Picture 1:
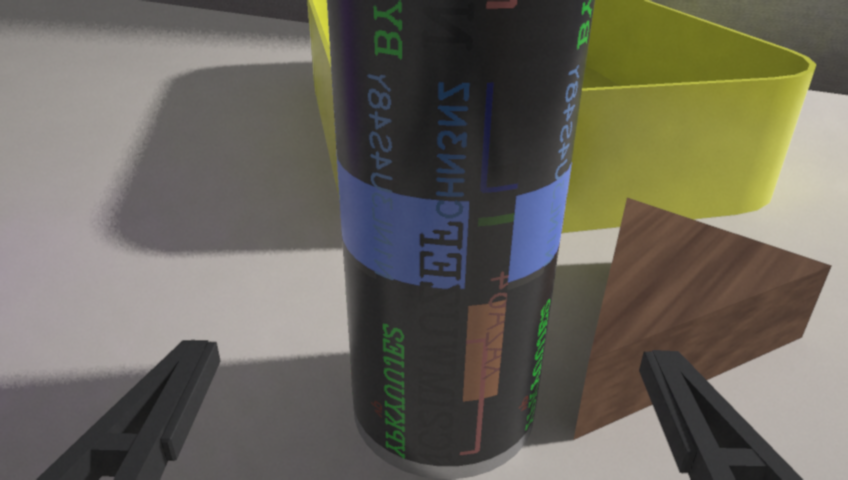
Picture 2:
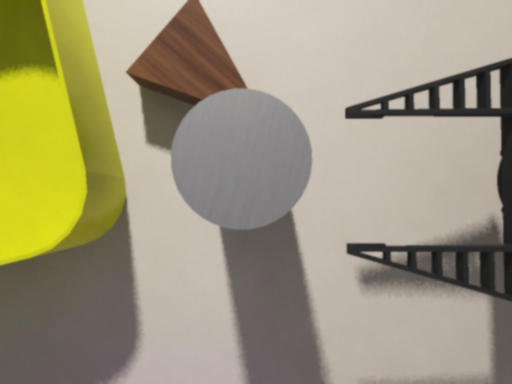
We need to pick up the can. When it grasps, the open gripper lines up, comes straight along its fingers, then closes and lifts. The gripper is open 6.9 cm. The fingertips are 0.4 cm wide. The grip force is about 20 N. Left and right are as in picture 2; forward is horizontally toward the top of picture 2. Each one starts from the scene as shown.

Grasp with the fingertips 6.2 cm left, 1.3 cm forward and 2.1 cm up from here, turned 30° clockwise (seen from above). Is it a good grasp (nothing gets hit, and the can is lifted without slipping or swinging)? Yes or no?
Yes

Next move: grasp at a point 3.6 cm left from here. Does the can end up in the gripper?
No.

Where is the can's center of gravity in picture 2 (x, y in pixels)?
(246, 172)

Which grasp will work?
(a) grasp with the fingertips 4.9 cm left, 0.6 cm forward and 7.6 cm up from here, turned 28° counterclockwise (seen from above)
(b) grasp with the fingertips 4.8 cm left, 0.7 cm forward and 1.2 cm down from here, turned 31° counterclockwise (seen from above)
(b)

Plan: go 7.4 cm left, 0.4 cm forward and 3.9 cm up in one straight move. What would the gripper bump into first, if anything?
Nothing

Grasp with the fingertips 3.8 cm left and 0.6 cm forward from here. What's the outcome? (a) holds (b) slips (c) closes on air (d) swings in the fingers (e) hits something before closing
b
